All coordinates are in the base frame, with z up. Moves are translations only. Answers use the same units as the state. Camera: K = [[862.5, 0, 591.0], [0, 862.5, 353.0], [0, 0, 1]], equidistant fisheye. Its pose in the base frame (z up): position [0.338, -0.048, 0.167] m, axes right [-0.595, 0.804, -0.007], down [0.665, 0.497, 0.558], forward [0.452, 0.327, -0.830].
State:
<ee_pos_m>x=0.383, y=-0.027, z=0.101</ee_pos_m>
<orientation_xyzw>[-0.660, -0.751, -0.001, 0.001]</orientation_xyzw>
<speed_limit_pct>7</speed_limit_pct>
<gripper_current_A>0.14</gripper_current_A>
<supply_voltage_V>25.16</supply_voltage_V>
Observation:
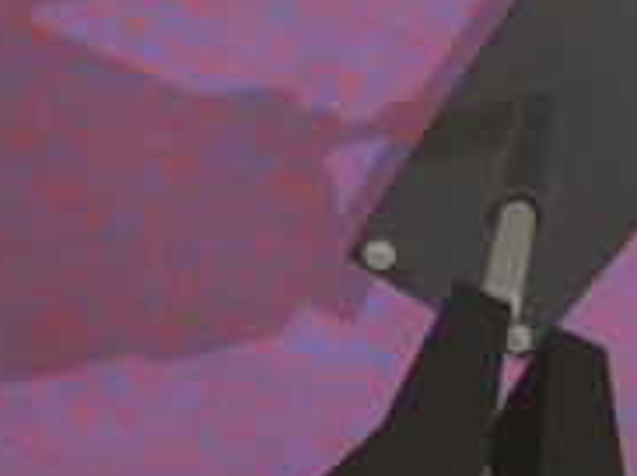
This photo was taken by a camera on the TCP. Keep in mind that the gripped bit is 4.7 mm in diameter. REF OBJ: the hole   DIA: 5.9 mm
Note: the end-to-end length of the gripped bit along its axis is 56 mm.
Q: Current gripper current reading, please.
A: 0.14 A

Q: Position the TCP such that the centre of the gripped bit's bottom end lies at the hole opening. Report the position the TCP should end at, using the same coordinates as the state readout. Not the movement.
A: x=0.383, y=-0.027, z=0.101
